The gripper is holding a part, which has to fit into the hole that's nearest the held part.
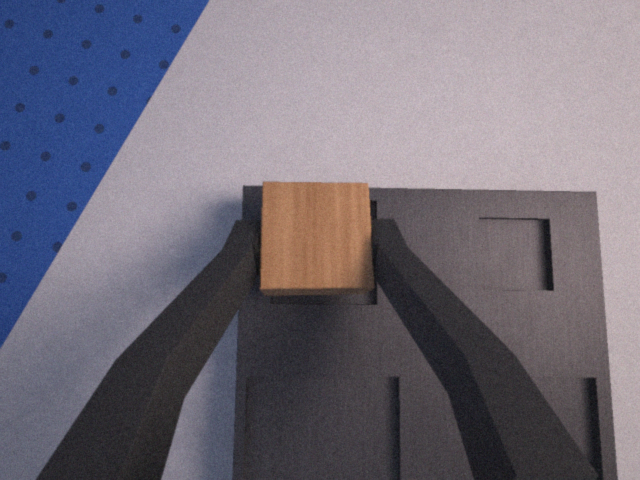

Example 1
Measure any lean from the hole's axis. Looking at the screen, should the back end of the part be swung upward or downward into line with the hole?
downward

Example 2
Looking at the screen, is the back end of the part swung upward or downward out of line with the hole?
upward

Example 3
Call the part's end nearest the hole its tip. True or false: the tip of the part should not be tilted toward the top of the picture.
False

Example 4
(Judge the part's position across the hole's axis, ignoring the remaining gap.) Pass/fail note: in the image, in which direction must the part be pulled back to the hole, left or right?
Right

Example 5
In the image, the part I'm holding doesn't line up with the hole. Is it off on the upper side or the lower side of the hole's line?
upper

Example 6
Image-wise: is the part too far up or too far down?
Too far up

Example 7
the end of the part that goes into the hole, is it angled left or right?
left

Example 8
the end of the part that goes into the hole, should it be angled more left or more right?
right

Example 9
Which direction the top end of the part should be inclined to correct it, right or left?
It should be inclined to the left.
